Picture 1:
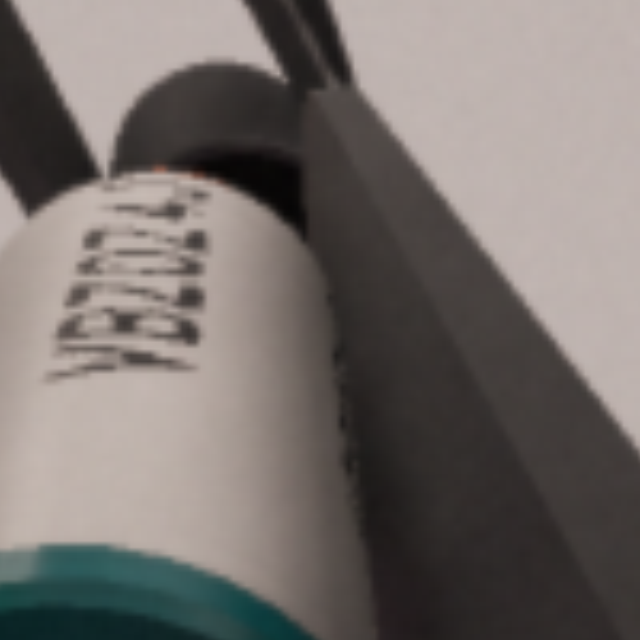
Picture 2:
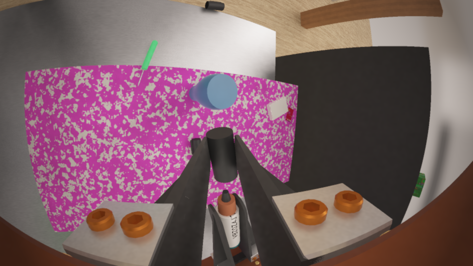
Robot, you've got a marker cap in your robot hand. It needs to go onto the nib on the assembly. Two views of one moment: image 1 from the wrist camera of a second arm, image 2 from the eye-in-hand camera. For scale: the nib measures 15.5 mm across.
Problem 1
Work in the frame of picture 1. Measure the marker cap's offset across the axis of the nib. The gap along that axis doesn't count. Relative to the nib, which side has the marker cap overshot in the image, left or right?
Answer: Right
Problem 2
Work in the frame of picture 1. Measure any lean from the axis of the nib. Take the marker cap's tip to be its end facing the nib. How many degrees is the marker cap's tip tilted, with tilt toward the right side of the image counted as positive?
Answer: 3°
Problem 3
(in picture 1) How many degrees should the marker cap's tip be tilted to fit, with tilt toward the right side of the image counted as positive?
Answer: -3°
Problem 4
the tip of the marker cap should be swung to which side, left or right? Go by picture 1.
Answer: left
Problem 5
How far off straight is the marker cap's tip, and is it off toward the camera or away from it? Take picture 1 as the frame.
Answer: 2°, toward the camera
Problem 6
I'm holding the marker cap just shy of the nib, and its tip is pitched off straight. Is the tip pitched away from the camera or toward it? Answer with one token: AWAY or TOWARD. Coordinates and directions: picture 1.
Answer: TOWARD
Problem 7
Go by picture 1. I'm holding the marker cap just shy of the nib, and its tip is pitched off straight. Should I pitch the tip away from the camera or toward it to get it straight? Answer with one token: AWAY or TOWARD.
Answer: AWAY
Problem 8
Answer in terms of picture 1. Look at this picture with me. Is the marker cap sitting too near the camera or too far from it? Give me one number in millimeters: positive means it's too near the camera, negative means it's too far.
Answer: -3.9 mm
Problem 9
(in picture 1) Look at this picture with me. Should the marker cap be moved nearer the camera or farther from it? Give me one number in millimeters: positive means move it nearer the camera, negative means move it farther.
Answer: +3.9 mm
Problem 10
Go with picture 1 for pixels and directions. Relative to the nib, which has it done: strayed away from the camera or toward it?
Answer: away
